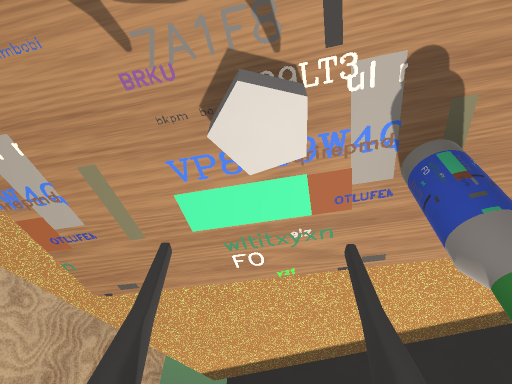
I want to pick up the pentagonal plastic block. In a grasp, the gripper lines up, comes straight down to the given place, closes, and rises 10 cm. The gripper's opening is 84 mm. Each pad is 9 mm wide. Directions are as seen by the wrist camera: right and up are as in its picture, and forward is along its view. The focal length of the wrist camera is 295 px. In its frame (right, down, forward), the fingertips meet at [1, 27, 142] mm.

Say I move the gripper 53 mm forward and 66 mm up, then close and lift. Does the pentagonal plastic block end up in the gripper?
No

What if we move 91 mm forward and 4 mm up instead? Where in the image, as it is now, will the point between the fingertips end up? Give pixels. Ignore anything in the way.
[257, 220]

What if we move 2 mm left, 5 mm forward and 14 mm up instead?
[253, 217]
